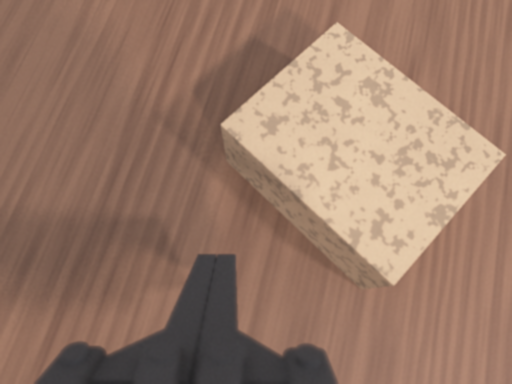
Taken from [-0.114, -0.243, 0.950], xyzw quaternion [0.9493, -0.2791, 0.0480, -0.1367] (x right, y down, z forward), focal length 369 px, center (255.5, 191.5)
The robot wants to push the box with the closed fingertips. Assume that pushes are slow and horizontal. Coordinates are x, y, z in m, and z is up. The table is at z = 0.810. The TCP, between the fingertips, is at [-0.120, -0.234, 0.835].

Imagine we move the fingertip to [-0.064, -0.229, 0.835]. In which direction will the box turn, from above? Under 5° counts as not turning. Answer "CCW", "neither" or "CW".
CCW
